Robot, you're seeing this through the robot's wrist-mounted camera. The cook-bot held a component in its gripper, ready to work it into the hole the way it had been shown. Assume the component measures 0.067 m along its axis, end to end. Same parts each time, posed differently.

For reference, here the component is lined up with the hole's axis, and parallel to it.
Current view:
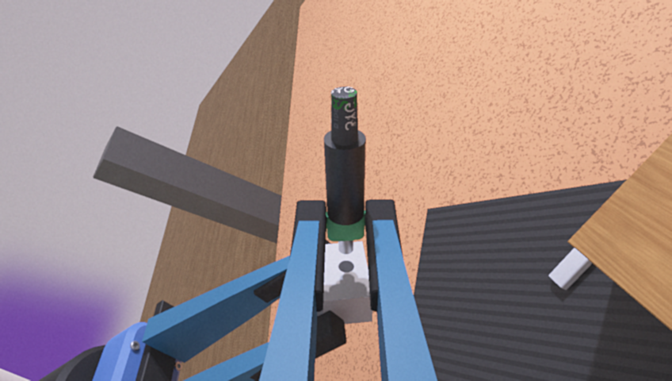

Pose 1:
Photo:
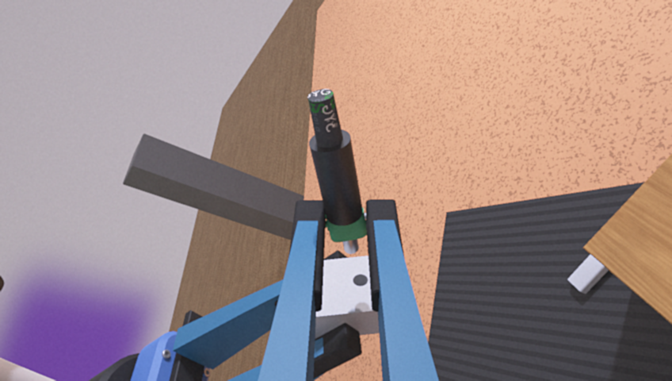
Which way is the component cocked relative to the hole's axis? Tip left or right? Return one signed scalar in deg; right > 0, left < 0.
+5
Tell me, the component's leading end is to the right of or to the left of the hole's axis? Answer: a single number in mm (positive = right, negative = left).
-2.6
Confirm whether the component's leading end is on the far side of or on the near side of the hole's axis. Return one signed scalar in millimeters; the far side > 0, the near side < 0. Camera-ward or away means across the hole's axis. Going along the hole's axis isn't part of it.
-2.1

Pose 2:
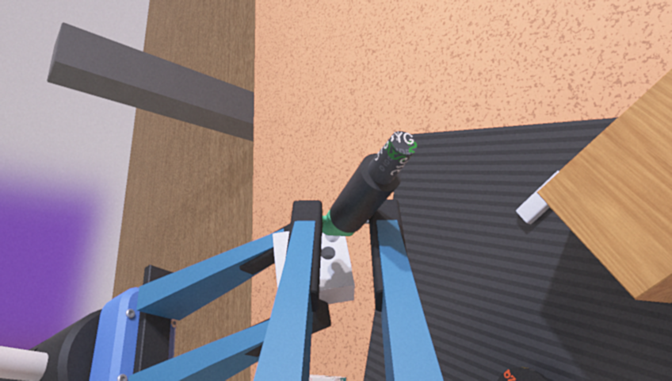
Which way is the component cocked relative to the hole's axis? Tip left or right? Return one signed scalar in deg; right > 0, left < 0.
-18
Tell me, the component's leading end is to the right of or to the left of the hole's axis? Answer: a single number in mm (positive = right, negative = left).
+1.6
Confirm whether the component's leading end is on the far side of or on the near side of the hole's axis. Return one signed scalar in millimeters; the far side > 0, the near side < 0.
+1.1

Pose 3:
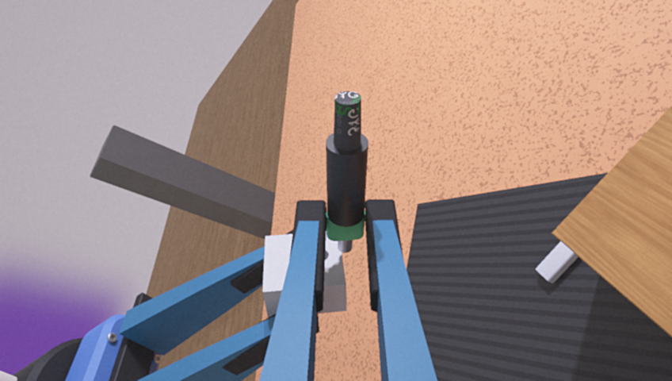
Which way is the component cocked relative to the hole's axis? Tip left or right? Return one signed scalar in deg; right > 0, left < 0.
-1
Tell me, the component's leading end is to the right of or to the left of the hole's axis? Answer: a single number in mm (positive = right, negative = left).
+9.8

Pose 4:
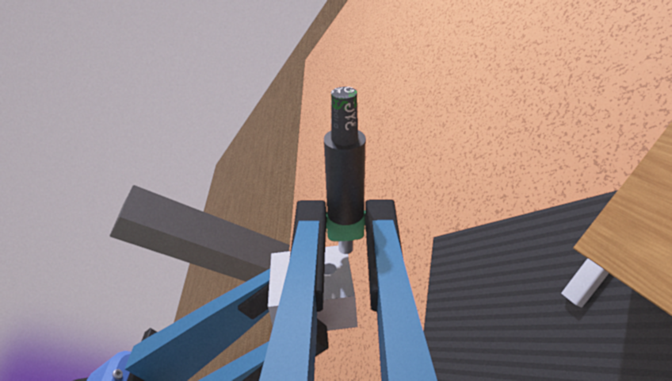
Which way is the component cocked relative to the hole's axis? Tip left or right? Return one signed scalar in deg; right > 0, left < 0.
-3
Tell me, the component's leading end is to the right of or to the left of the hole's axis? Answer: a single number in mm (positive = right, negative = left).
+7.7
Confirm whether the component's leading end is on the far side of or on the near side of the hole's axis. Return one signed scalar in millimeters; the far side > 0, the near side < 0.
+5.7

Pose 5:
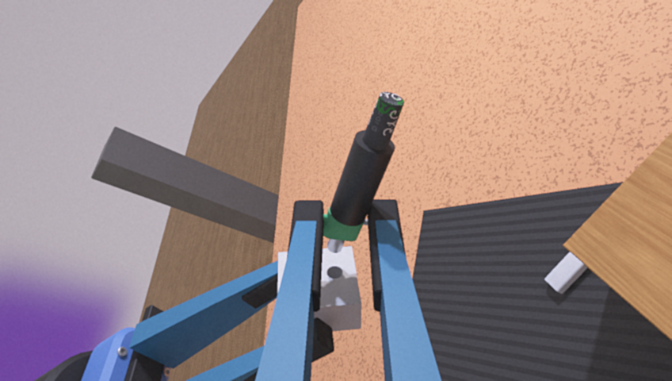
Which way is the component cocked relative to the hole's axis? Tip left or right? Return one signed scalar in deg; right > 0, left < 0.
-17
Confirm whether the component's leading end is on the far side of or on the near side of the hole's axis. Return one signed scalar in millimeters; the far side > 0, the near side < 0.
+4.3

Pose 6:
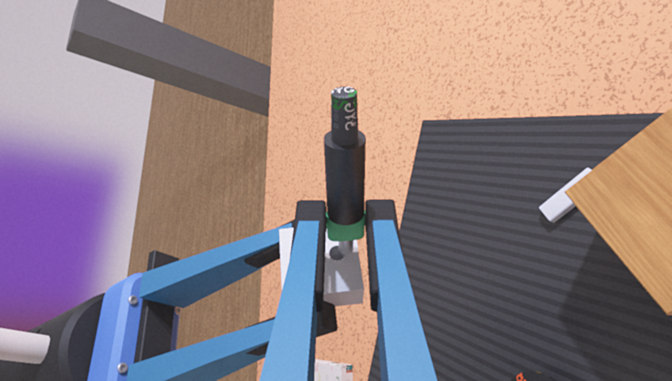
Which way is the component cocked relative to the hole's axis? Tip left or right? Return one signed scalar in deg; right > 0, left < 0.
+1
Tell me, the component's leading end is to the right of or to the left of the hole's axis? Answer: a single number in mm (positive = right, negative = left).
+3.5
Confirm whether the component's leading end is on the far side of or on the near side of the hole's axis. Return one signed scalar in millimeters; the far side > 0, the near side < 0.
+0.4

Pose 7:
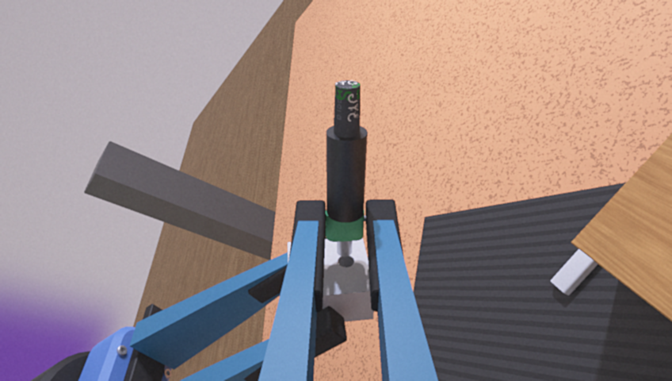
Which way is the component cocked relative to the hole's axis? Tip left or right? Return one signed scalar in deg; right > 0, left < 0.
-1
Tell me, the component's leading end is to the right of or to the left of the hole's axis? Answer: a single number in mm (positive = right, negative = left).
-0.7
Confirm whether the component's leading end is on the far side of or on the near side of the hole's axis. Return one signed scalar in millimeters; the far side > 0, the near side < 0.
+1.9
